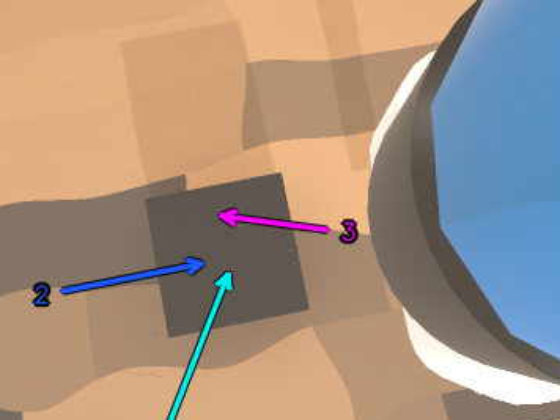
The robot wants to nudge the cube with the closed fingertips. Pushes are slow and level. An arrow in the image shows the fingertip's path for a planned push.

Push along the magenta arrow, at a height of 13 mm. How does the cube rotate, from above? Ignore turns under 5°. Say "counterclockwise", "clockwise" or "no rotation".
counterclockwise
